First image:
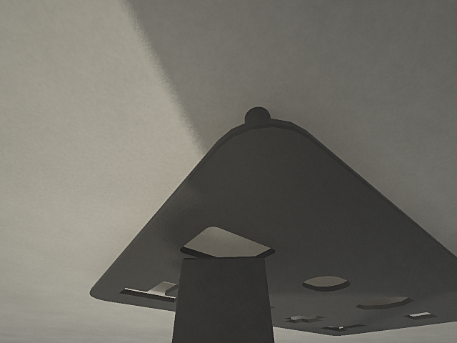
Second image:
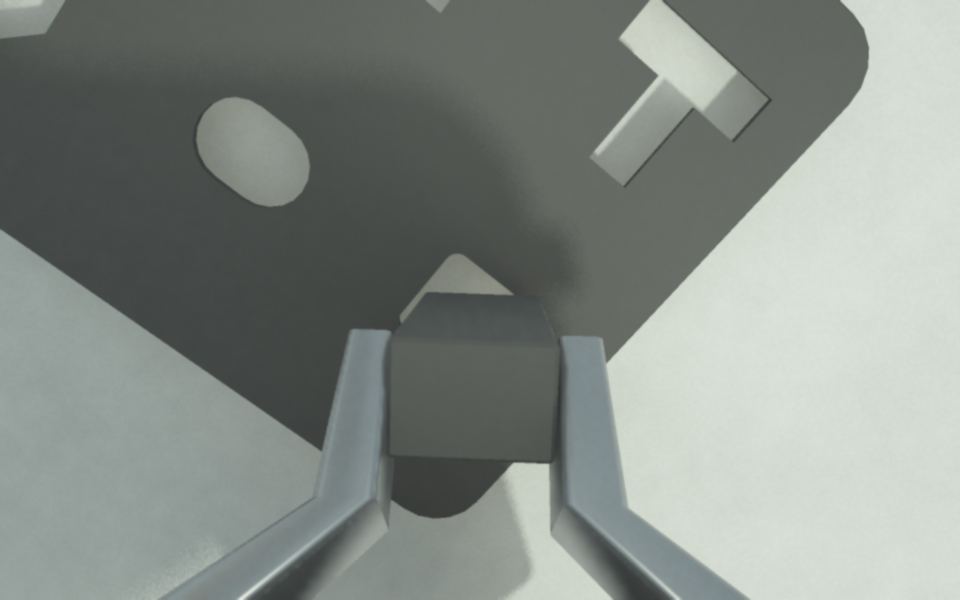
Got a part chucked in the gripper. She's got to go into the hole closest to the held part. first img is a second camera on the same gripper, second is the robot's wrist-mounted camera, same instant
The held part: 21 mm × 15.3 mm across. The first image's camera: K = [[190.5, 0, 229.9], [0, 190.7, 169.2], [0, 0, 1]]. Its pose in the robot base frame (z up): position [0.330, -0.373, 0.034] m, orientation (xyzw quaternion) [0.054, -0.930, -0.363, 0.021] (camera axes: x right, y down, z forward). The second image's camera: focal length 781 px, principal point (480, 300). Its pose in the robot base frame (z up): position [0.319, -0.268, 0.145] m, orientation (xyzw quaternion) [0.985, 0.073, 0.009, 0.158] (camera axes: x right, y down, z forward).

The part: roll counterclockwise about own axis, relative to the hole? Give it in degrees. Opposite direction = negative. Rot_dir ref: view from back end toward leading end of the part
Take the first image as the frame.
37

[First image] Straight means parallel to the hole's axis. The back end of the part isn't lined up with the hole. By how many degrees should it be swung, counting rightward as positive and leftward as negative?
-2°

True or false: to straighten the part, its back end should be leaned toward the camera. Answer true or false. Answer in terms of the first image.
true

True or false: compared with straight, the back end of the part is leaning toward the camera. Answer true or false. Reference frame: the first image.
false

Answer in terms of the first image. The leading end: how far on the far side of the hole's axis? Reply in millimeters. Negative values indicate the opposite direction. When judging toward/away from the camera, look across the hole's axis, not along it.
-0.5
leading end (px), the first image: (223, 262)
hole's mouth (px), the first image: (227, 251)
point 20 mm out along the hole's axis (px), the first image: (226, 340)
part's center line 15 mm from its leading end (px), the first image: (224, 332)
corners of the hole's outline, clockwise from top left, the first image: (177, 251), (211, 224), (278, 251), (239, 269)
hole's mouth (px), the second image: (475, 325)
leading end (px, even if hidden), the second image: (480, 335)
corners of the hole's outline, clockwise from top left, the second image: (455, 248), (556, 328), (493, 397), (393, 323)
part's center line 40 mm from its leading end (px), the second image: (473, 387)
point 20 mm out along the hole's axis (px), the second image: (473, 367)
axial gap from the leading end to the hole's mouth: 3.5 mm
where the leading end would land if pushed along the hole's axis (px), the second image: (480, 328)
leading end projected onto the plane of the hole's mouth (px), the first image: (224, 250)

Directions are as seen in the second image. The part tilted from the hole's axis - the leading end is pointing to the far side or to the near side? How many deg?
far side, 11°

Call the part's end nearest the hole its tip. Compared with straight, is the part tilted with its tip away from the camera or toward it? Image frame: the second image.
It's tilted with its tip away from the camera.
